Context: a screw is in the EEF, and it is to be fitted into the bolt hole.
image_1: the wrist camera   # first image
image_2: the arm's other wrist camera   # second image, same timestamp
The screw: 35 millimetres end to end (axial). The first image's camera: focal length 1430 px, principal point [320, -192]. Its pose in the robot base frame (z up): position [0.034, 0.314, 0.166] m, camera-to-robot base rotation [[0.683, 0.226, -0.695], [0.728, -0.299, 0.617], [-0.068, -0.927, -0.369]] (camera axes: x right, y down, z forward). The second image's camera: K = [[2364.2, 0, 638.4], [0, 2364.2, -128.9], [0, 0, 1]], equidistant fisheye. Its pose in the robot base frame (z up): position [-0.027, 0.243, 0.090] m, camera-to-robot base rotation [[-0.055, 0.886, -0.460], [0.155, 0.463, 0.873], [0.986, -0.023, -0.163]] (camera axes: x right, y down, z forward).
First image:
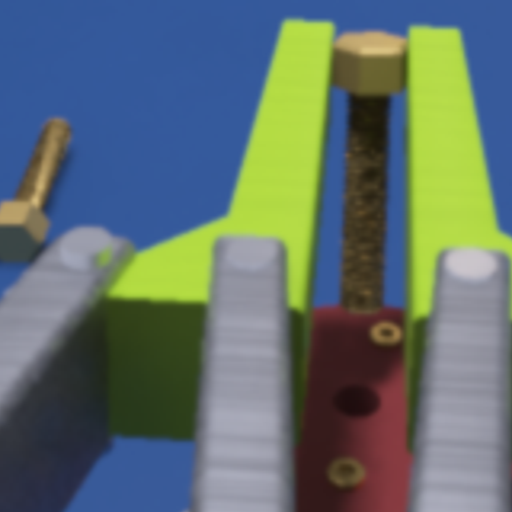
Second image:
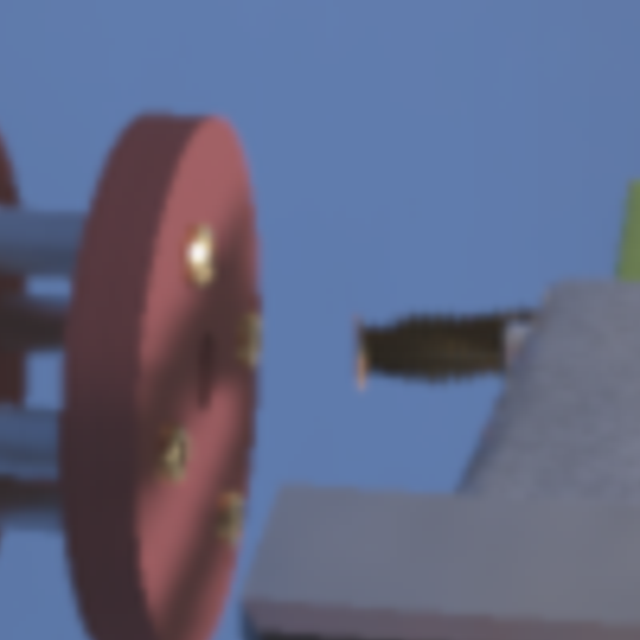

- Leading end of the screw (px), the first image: [361, 305]
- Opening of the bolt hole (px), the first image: [357, 401]
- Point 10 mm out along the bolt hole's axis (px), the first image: [360, 333]
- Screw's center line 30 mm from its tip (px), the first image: [370, 75]
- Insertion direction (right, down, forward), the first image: [-0.03, 0.96, 0.28]
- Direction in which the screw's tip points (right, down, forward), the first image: [-0.04, 1.00, 0.07]
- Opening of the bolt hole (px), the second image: [206, 372]
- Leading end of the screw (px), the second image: [356, 351]
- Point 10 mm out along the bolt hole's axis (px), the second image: [336, 382]
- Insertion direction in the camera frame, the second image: [-1.00, -0.04, 0.04]
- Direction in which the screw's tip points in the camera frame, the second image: [-0.99, 0.03, -0.16]
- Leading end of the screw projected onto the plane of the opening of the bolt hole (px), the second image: [220, 342]
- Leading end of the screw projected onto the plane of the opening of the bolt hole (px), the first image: [358, 375]

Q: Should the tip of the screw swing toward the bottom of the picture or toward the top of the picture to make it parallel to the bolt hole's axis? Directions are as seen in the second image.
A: Up

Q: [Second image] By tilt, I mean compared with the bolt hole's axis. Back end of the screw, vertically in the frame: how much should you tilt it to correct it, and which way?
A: 6°, down

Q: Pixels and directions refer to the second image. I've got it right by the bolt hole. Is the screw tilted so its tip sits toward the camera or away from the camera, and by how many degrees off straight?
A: Tip toward the camera, 11°

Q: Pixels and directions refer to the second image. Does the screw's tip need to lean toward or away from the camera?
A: It needs to lean away from the camera.

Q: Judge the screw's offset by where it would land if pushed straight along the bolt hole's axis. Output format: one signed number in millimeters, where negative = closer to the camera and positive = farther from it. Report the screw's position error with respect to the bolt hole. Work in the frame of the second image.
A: 4.4

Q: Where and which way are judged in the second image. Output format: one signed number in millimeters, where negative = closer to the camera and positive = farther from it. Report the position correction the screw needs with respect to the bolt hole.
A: -4.4

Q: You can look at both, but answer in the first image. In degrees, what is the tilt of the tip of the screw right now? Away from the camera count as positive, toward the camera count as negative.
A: -12°

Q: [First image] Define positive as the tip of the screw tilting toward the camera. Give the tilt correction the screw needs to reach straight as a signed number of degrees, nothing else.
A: -12
